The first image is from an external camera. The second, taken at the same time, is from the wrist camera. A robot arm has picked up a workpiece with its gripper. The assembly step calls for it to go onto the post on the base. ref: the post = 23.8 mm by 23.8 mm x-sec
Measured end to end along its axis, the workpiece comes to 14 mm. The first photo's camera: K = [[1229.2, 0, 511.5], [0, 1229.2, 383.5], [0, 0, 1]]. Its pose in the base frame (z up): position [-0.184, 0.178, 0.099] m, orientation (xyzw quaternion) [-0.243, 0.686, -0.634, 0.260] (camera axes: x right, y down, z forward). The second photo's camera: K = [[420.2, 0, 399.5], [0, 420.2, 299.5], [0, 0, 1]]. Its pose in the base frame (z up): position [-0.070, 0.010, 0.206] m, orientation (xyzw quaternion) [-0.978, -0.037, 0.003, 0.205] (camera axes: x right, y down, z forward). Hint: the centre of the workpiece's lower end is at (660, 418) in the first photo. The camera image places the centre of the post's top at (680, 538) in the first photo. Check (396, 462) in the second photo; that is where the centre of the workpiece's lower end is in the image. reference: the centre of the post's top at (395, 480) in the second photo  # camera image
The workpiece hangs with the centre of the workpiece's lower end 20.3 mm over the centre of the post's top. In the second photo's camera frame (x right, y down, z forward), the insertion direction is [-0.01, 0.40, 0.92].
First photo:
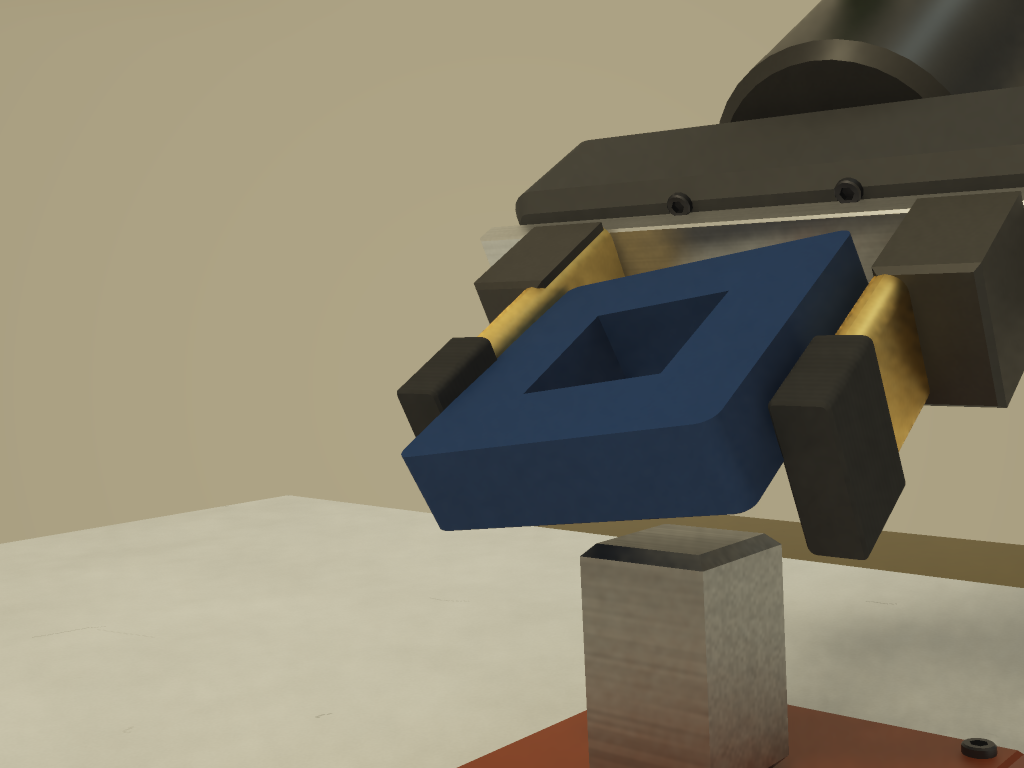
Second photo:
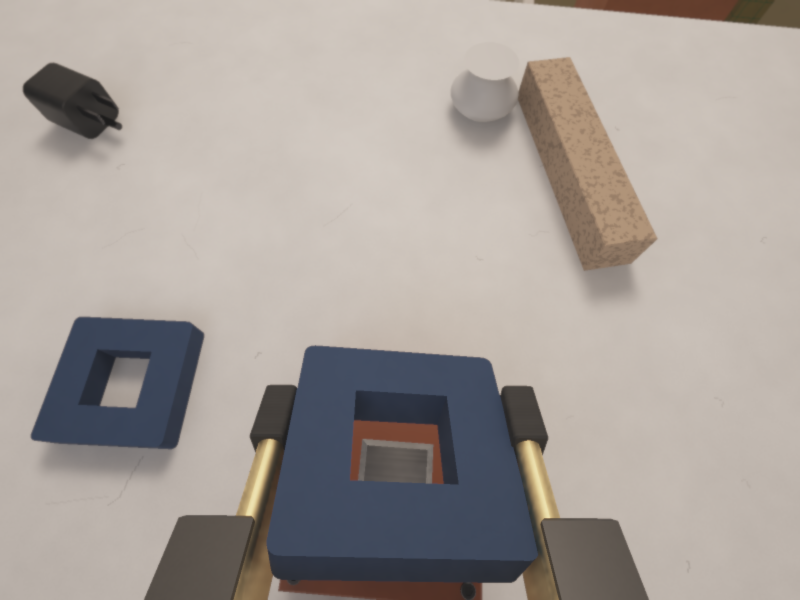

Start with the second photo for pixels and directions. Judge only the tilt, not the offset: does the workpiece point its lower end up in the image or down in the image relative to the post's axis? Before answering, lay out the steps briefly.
Lower end at (396, 462)
10 mm back along its center line: (401, 442)
If it were straight, that would be at (396, 460)
The difference has a component of 18.1 px up in the image
At about 4.07 px/mm, that's 18.1 / 4.07 = 4.4 mm
Its top leans asin(4.4 / 10) = 26° that way, so its lower end points down in the image
Answer: Down
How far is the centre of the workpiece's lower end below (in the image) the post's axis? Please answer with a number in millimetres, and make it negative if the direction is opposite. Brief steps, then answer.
Lower end at (396, 462), post at (395, 480)
Gap along the axis ≈ 20.3 mm
Pushed straight on, it lands at (396, 465)
Its miss has a component of 14.7 px up in the image
Scale that way ≈ 3.36 px/mm
Offset = 14.7 / 3.36 = 4.4 mm
Answer: -4.4
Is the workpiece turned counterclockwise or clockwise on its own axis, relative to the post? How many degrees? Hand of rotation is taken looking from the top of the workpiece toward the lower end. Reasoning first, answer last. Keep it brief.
Across its lower end, its midline runs from (291, 457) to (496, 467)
Matched to the post, that would run from (292, 451) to (497, 473)
So it's rolled about 4° counterclockwise
Answer: Counterclockwise, 4°
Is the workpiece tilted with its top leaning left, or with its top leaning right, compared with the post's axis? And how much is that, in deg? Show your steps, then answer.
Lower end at (396, 462)
10 mm back along its center line: (401, 442)
If it were straight, that would be at (396, 460)
The difference has a component of 4.8 px right
At about 3.83 px/mm, that's 4.8 / 3.83 = 1.3 mm
Its top leans asin(1.3 / 10) = 7° that way, so its lower end points left
Answer: Right, 7°
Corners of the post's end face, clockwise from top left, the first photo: (596, 543), (665, 523), (764, 533), (698, 555)
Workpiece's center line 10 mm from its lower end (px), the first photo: (636, 365)
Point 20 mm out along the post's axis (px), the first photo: (675, 417)
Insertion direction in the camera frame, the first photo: [0.05, 1.00, 0.06]
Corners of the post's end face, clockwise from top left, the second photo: (367, 445), (427, 449), (424, 517), (360, 512)
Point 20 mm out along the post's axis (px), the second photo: (394, 479)
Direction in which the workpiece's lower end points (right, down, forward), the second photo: [-0.13, 0.76, 0.63]
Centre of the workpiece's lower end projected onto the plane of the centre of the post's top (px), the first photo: (665, 542)
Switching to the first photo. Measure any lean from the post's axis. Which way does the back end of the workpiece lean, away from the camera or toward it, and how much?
Toward the camera, 20 degrees.
